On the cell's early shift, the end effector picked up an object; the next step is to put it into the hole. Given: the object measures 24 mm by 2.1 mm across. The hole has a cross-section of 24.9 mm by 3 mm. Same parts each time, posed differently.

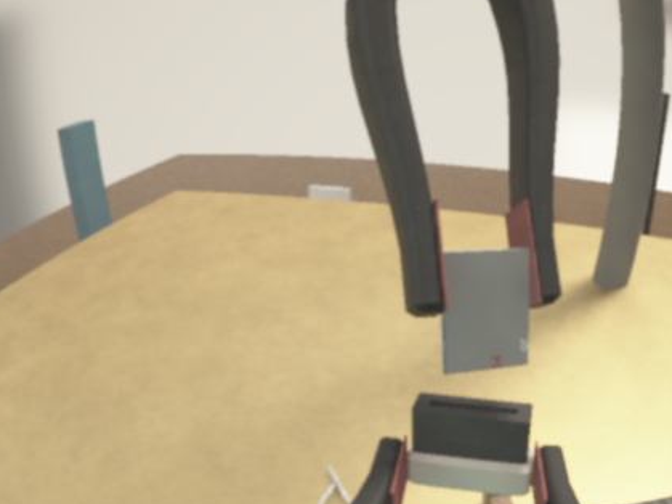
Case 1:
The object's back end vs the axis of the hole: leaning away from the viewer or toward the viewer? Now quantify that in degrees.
Away, 7°
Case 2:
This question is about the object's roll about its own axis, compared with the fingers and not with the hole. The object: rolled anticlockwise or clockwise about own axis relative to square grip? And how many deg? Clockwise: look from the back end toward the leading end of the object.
Clockwise, 2°
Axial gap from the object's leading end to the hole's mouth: 12 mm

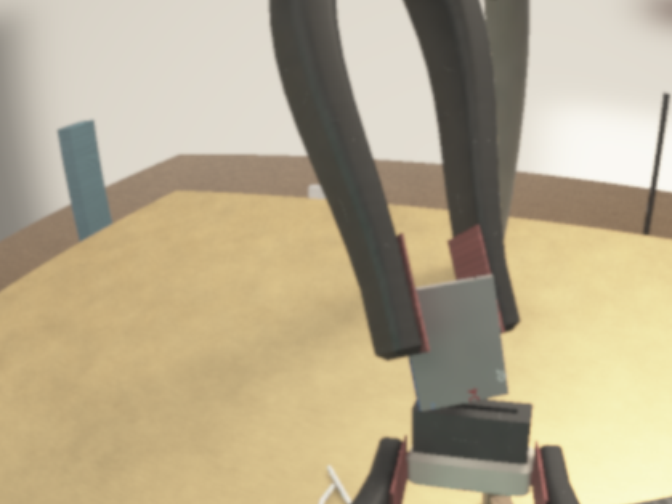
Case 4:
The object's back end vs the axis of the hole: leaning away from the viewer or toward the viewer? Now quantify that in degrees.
Away, 3°
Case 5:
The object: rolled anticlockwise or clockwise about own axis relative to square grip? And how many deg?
Clockwise, 28°
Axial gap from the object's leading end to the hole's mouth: 6 mm

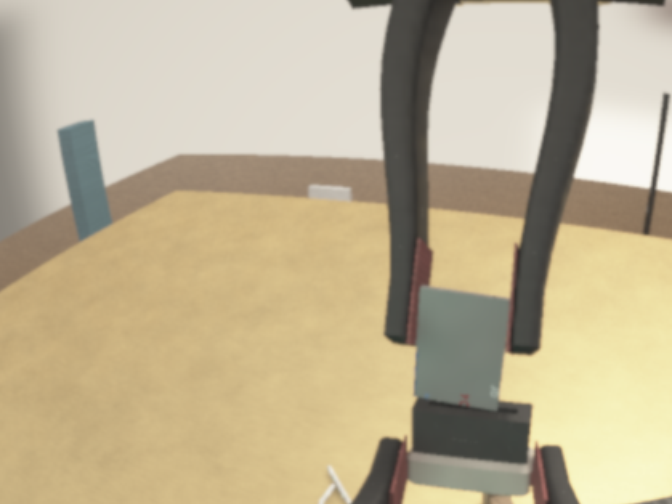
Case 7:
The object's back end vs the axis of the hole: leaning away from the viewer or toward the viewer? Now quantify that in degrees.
Away, 1°
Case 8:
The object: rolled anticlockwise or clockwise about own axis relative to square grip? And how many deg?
0°
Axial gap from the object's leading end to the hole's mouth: 1 mm

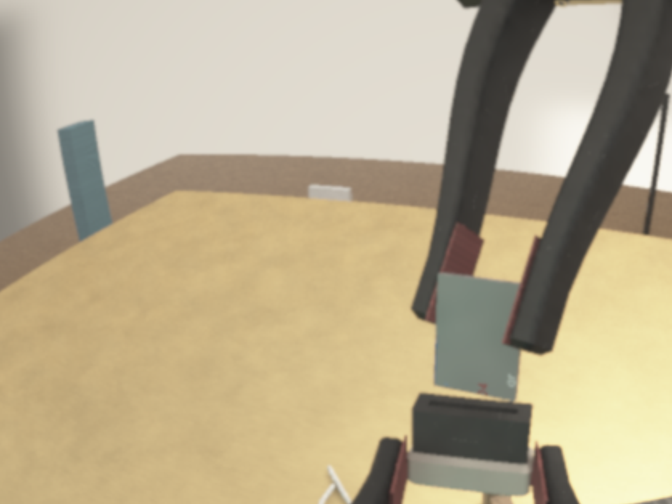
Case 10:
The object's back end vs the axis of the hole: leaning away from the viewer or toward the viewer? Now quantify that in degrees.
Away, 5°
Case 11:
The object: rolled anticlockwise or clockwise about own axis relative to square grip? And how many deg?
Anticlockwise, 14°
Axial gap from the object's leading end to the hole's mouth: 4 mm

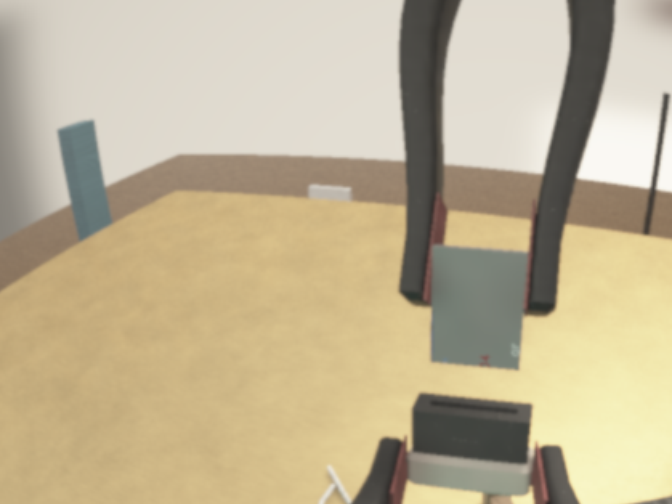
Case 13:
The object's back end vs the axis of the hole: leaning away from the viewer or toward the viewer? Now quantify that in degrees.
0°
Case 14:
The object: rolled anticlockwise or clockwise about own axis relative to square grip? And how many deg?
0°
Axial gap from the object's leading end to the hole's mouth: 13 mm

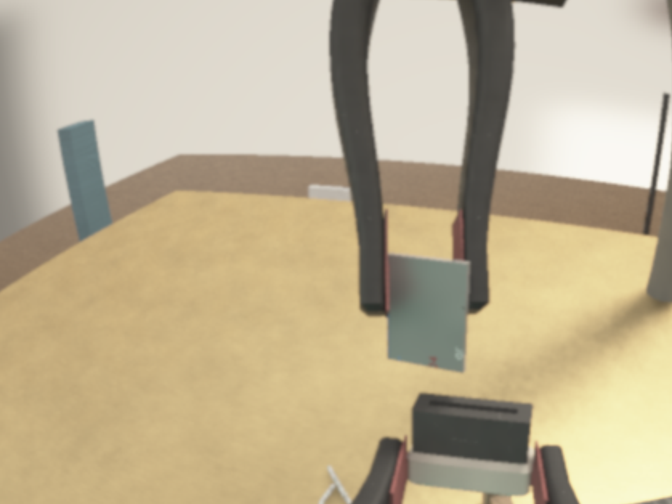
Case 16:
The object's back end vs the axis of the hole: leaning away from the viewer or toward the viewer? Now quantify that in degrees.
0°
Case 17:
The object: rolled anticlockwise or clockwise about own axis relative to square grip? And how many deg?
Clockwise, 30°
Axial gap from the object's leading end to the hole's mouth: 7 mm

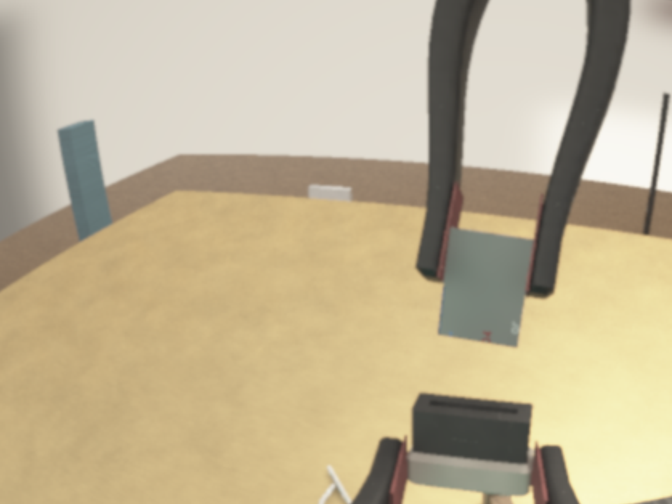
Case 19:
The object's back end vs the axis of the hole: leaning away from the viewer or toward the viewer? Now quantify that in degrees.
Away, 6°
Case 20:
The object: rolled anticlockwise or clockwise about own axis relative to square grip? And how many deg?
0°
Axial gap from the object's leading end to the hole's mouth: 13 mm

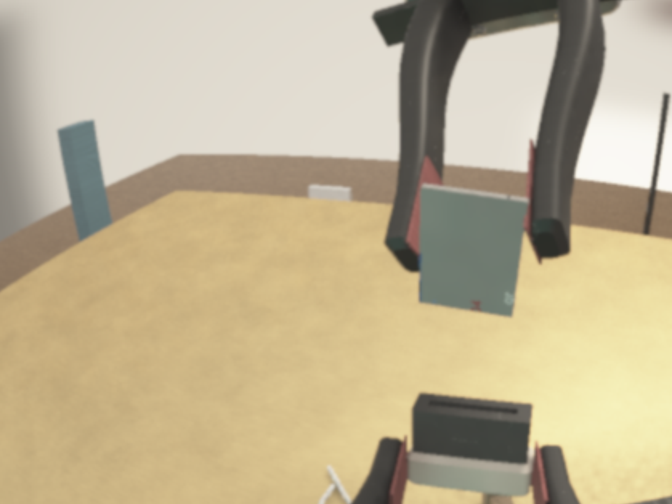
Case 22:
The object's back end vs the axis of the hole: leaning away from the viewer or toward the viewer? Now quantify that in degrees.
Toward, 18°
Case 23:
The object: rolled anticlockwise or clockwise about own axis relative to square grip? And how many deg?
Anticlockwise, 3°
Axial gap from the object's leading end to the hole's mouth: 30 mm
